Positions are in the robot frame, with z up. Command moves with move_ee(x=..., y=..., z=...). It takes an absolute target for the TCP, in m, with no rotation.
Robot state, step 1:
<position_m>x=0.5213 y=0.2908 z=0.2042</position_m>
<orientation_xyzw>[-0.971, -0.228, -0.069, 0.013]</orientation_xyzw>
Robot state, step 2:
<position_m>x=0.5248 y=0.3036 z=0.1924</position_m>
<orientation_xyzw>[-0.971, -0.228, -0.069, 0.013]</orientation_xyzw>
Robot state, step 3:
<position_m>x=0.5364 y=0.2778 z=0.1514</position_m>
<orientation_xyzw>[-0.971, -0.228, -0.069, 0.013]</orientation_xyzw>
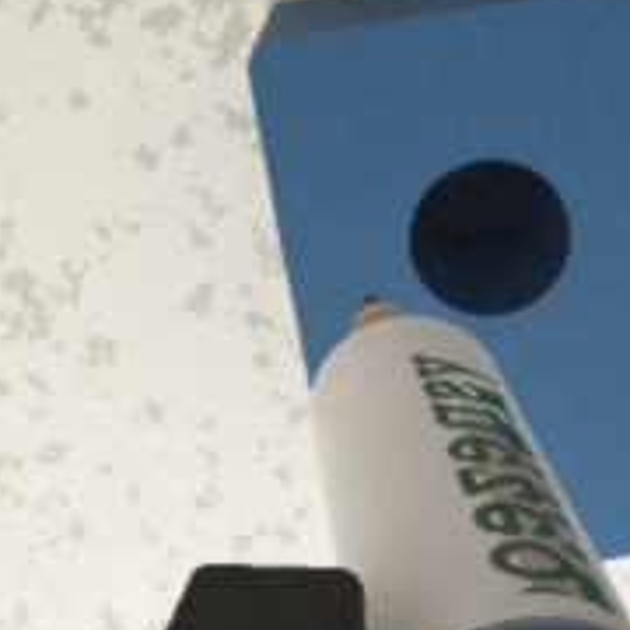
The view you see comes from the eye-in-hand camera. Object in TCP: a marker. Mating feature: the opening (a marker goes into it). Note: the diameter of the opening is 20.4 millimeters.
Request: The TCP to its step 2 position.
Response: move_ee(x=0.5248, y=0.3036, z=0.1924)
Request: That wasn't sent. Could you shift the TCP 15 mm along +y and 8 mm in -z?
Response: move_ee(x=0.5364, y=0.2928, z=0.1434)
